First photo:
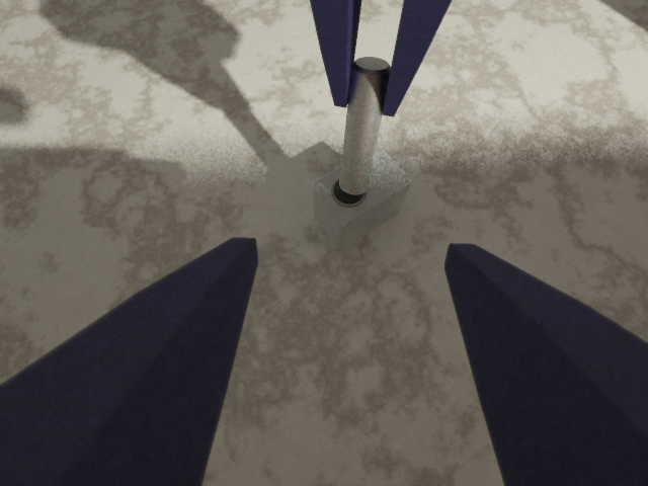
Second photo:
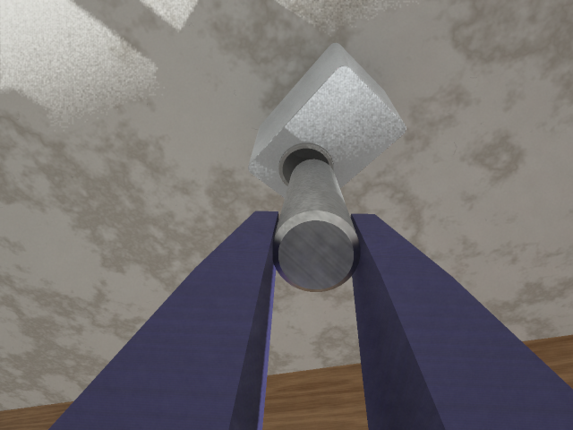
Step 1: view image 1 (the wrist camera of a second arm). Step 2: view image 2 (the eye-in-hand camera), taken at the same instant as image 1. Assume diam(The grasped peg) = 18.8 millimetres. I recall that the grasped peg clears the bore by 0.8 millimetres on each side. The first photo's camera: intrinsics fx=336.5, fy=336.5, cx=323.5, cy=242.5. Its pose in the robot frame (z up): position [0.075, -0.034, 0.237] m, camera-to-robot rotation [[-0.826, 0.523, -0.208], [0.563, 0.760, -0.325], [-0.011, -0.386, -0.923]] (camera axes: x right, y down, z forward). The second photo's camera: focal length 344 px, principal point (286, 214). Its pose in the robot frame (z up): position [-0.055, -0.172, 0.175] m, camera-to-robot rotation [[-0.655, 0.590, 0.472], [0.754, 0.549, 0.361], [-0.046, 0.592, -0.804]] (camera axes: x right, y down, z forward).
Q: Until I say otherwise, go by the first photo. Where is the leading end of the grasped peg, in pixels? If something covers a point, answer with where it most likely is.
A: (353, 186)
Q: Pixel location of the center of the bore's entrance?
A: (349, 190)
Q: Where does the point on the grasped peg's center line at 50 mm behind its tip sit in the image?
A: (364, 112)
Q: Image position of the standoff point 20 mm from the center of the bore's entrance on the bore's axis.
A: (350, 173)
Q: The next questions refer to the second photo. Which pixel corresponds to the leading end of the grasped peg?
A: (312, 181)
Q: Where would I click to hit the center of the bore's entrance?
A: (306, 170)
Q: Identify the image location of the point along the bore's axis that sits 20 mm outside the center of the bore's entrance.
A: (306, 195)
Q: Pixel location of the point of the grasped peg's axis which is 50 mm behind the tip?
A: (314, 219)
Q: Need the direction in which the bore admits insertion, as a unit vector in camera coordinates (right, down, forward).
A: [0.05, -0.59, 0.80]
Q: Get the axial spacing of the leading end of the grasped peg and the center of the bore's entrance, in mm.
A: 7.4 mm
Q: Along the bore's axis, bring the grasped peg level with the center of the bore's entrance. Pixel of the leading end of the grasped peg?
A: (312, 172)
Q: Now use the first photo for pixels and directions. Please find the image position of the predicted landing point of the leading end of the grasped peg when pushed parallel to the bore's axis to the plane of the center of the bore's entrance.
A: (352, 193)
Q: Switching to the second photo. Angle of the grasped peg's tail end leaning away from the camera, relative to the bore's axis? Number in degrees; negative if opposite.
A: -18.8
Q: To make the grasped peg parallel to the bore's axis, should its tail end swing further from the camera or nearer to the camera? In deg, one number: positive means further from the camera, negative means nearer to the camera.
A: 18.8
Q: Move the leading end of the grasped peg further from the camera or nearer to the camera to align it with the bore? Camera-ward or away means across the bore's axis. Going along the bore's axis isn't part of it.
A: Nearer
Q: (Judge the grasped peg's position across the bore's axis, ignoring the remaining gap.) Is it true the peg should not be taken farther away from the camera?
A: Yes
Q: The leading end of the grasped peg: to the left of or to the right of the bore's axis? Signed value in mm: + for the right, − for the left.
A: 2.8
